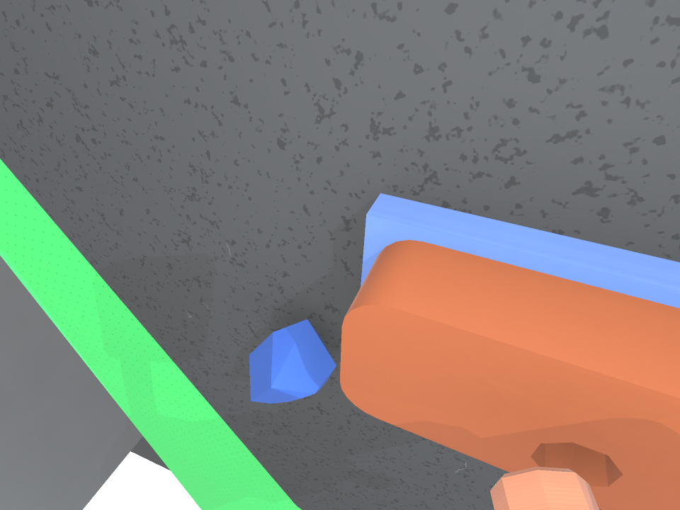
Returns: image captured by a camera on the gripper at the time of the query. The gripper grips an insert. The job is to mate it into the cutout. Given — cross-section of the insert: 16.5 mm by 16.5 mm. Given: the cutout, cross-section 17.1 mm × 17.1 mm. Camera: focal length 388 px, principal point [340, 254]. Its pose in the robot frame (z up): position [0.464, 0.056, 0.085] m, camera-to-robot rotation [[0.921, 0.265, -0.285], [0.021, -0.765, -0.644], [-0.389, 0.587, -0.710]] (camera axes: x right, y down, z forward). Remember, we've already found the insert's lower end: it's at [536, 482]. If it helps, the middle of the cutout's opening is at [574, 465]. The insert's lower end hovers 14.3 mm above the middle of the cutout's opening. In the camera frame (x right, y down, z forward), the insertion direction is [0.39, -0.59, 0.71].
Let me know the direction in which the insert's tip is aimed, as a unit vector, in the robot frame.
[-0.35, 0.02, -0.94]
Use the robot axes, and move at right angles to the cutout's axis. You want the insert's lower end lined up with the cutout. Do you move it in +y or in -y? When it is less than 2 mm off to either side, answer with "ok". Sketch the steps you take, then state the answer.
Move right ≈ 7.1 mm, along [0.94, 0.34, 0.00]
Move away from the camera ≈ 16.5 mm, along [0.34, -0.94, 0.00]
y: 7.1 × 0.34 + 16.5 × -0.94 = -13.1 mm
Answer: -y
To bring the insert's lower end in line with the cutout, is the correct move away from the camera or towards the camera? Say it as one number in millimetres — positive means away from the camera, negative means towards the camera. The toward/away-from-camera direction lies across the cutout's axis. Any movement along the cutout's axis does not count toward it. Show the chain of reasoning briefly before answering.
Tip at [536, 482], cutout at [574, 465]
Gap along the axis ≈ 14.3 mm
Pushed straight in, it lands at [538, 417]
Its miss has a component of 40.9 px towards the camera
Scale that way ≈ 2.48 px/mm
Offset = 40.9 / 2.48 = 16.5 mm
Answer: +16.5
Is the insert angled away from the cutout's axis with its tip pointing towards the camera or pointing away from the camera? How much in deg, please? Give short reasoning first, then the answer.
If it were straight, the insert would be seen about 64° from end-on
It's seen about 72° from end-on
Its back end leans 72 - 64 = 8° away from the camera, so its tip points towards the camera
Answer: 8 deg towards
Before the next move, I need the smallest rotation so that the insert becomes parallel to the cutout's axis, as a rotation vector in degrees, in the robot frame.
[-1, -21, 0]
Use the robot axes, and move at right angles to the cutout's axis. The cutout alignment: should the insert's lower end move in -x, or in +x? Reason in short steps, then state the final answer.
Move right ≈ 7.1 mm, along [0.94, 0.34, 0.00]
Move away from the camera ≈ 16.5 mm, along [0.34, -0.94, 0.00]
x: 7.1 × 0.94 + 16.5 × 0.34 = 12.3 mm
Answer: +x
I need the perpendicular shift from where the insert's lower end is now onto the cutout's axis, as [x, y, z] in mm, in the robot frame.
[12.2, -13.1, 0.0]
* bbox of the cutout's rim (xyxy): [532, 442, 620, 486]
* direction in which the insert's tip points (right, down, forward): [0.04, -0.66, 0.75]
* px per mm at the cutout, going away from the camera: 2.3
